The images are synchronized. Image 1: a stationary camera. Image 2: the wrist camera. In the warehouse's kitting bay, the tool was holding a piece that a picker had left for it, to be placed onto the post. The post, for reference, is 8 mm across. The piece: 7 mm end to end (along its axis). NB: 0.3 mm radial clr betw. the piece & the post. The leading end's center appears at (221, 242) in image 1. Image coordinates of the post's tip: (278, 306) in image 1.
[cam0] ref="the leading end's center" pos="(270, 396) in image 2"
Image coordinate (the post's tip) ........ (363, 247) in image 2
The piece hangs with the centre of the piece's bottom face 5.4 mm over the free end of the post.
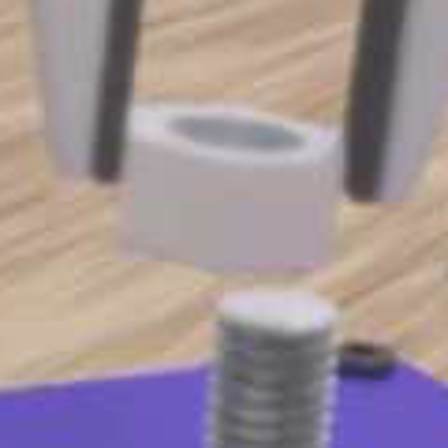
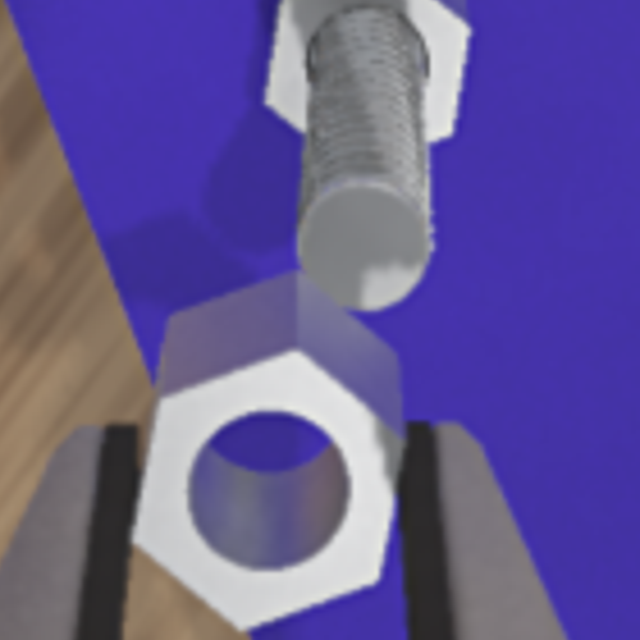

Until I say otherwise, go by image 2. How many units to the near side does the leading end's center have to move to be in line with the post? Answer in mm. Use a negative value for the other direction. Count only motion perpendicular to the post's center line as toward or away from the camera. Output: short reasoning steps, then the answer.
Image 2: leading end at (270, 396), post at (363, 247)
Image 1: leading end at (221, 242), post at (278, 306)
Let g be the gap along the axis, d the offset away from image 2's camera, and s the offset to the right in image 2
s ≈ -4.7 mm
In image 2 it looks 7.1 mm out along the axis: 0.54 g + 0.84 d + 0.03 s = 7.1
In image 1 it looks 3.5 mm out along the axis: 0.96 g - 0.28 d + 0.05 s = 3.5
Solving: g = 5.4 mm, d = 5.2 mm
So: 5.2
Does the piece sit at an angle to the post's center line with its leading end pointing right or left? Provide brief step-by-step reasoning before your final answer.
Leading end at (270, 396)
10 mm back along its center line: (268, 539)
If it were straight, that would be at (258, 539)
The difference has a component of 10.2 px right
At about 20.06 px/mm, that's 10.2 / 20.06 = 0.5 mm
Its rear end leans asin(0.5 / 10) = 3° that way, so its leading end points left
So: left
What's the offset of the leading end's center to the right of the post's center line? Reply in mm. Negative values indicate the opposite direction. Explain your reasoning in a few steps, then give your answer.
Leading end at (270, 396), post at (363, 247)
Gap along the axis ≈ 5.4 mm
Pushed straight on, it lands at (276, 329)
Its miss has a component of 81.7 px left
Scale that way ≈ 17.25 px/mm
Offset = 81.7 / 17.25 = 4.7 mm
So: -4.7
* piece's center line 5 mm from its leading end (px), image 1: (232, 162)
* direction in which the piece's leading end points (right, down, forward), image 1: [-0.12, 0.95, 0.30]
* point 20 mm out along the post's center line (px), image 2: (357, 515)
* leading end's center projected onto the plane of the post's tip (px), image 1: (214, 328)
